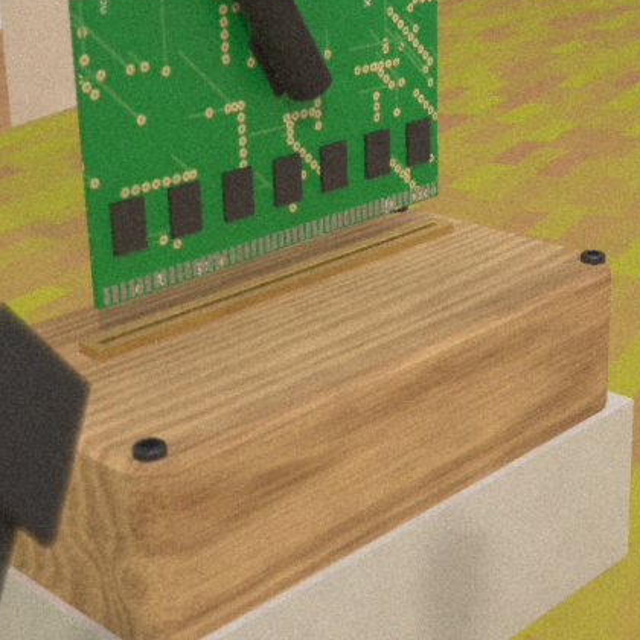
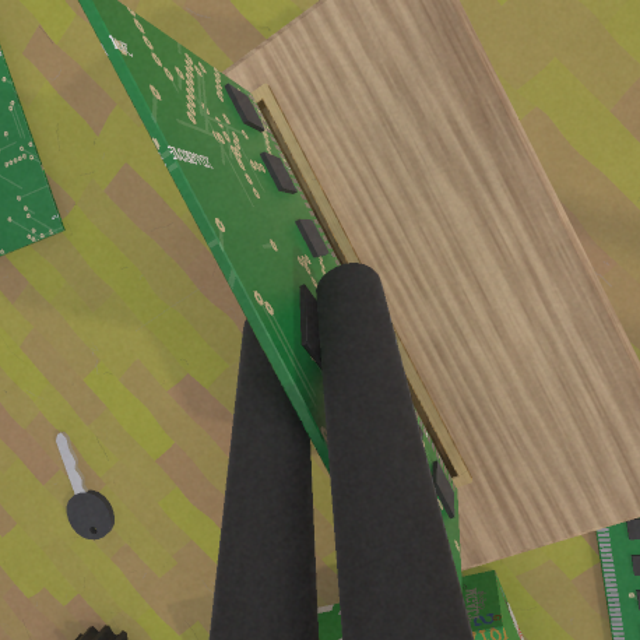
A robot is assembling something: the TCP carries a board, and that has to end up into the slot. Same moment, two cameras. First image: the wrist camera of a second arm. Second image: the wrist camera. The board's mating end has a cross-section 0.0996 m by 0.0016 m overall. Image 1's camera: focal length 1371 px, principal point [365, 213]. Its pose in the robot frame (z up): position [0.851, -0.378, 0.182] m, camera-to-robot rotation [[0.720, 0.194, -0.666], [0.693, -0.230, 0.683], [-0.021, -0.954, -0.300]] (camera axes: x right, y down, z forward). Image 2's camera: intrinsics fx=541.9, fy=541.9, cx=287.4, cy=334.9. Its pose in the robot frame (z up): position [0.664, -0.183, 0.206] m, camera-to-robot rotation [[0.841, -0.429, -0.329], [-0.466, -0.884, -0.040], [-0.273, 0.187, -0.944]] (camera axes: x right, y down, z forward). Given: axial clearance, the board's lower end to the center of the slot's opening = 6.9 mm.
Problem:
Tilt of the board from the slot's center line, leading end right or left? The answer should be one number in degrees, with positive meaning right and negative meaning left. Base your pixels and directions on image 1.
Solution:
0.0

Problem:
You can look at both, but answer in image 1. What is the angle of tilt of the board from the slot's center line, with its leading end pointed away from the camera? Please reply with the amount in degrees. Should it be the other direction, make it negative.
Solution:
0.0

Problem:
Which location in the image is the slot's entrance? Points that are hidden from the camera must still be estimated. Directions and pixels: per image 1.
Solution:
[286, 275]

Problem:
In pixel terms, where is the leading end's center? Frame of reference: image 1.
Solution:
[285, 245]

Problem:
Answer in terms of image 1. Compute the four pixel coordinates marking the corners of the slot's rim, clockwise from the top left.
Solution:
[105, 337], [427, 223], [433, 225], [111, 340]

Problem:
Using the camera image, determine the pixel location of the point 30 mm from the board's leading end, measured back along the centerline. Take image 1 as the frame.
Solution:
[279, 111]

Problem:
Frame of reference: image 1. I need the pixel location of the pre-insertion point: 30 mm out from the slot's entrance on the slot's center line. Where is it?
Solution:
[281, 143]

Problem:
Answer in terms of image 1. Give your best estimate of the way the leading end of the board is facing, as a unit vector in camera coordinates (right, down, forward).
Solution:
[0.02, 0.95, 0.30]

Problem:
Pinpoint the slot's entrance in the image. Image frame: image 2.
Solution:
[357, 292]

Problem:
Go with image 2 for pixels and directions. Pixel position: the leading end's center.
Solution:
[353, 296]

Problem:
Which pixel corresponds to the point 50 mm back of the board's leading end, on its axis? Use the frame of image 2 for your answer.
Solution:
[294, 339]

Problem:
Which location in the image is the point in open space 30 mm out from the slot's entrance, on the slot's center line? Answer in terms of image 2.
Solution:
[332, 310]

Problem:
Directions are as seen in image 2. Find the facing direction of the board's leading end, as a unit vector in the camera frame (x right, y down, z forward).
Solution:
[0.27, -0.19, 0.94]

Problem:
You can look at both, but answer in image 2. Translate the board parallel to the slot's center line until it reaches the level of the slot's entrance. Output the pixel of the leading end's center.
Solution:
[357, 292]

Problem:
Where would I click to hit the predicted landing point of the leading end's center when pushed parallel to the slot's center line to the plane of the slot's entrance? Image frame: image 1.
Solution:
[286, 275]
